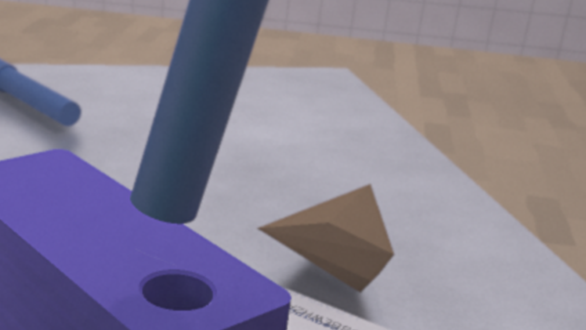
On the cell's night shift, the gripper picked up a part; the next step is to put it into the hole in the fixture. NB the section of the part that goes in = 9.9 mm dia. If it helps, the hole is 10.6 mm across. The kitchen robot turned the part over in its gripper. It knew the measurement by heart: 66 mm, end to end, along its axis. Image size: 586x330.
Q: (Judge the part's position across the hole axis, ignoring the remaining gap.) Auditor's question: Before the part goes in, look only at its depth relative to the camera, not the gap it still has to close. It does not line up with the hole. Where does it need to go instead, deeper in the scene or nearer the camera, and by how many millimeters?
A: Nearer the camera, 0.6 mm

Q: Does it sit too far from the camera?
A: Yes.

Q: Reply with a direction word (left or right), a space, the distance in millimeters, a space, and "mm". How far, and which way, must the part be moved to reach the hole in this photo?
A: right 2.9 mm

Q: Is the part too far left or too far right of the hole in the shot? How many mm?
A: Left, 2.9 mm

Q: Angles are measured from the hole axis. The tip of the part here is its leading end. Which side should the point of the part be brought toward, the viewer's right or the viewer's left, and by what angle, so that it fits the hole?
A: The viewer's right, 13°

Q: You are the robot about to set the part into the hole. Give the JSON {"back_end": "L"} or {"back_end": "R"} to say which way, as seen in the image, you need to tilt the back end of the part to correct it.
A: {"back_end": "L"}

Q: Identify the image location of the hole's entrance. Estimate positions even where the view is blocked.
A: [177, 289]

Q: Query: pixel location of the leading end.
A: [163, 206]

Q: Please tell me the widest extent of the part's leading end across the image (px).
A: 69 px

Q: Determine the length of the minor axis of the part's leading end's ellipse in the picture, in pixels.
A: 29 px

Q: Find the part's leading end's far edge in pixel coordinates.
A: [164, 191]

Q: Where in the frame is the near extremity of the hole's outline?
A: [176, 308]

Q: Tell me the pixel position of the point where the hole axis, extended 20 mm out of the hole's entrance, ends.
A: [186, 165]

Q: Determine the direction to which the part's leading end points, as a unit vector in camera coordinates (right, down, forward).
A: [-0.26, 0.88, 0.40]

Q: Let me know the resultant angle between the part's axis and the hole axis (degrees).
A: 13 degrees
